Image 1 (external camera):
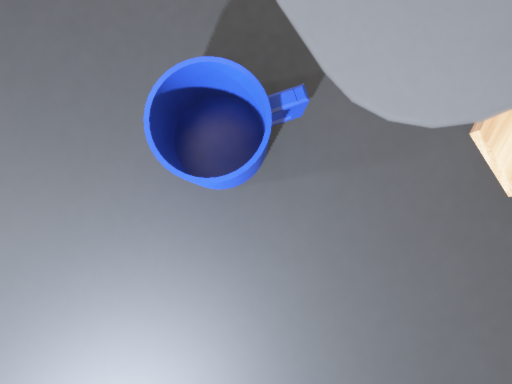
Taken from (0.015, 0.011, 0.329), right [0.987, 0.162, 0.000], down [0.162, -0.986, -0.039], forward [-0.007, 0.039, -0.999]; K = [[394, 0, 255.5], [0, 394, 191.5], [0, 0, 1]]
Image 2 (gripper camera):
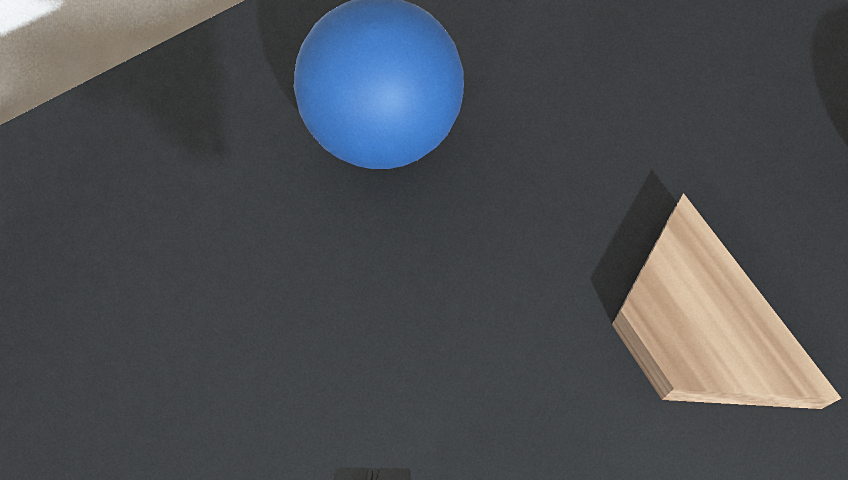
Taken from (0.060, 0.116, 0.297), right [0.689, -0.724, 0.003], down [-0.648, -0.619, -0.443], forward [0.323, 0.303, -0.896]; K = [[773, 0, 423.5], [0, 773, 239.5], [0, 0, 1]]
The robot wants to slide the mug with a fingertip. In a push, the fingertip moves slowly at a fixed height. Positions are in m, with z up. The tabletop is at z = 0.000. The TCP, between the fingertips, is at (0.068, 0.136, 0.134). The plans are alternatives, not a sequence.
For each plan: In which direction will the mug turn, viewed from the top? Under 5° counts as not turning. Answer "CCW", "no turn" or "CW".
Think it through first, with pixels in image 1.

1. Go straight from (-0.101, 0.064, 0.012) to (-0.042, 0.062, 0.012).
Center of mass: (222, 130)
Path: (125, 119) to (197, 134)
Looking along the push, its line passes 0.003 m right of the center of mass.
That leaves almost no lever to turn it.
Answer: no turn

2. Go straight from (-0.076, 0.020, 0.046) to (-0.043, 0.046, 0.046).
Center of mass: (222, 130)
Path: (133, 174) to (184, 146)
The line of the push goes through the center of mass.
That leaves almost no lever to turn it.
Answer: no turn
